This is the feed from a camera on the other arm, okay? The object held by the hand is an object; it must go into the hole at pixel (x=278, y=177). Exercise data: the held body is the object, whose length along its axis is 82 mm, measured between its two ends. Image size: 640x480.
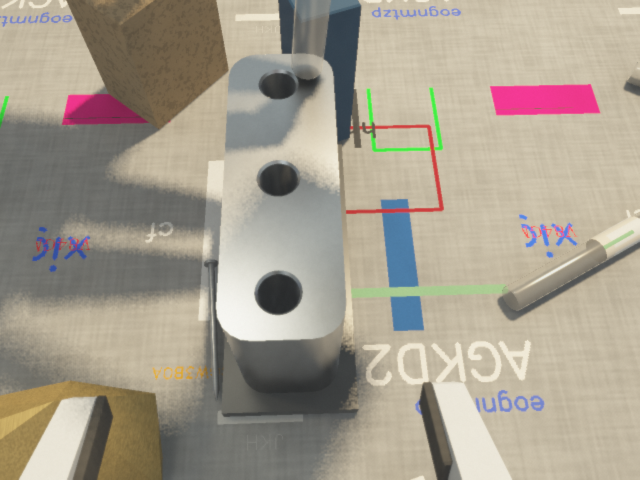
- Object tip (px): (306, 69)
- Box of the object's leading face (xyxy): [292, 59, 320, 79]
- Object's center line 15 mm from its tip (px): (310, 29)
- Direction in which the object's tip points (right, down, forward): [-0.09, 0.51, 0.85]
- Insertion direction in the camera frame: [-0.01, 0.47, 0.89]
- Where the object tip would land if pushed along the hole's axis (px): (306, 74)
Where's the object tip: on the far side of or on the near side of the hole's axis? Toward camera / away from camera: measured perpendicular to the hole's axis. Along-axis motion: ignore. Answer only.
Far side
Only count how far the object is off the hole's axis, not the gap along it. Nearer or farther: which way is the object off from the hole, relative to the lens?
Farther
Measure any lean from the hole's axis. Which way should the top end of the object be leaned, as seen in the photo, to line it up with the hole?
Left
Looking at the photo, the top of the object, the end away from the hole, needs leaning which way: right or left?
left
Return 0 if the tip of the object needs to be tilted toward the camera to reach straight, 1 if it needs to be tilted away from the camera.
1
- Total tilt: 6°
